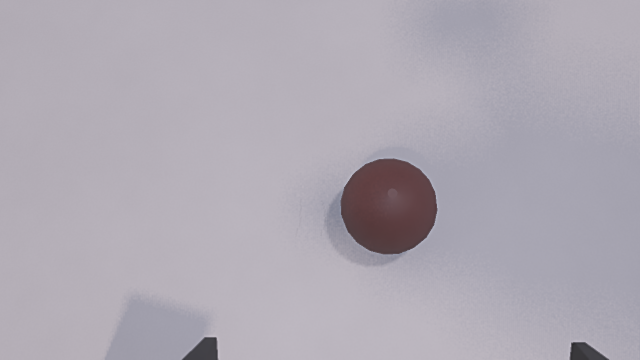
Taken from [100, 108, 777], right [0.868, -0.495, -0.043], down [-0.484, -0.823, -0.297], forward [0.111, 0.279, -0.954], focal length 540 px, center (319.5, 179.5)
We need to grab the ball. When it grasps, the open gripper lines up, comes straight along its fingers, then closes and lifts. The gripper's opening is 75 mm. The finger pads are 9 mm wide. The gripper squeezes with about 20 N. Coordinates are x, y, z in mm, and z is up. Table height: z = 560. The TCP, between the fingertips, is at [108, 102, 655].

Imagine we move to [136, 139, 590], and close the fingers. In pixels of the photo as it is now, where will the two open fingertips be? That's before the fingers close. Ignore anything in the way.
[283, 213] and [496, 214]

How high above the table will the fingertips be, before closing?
30 mm

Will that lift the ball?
No.
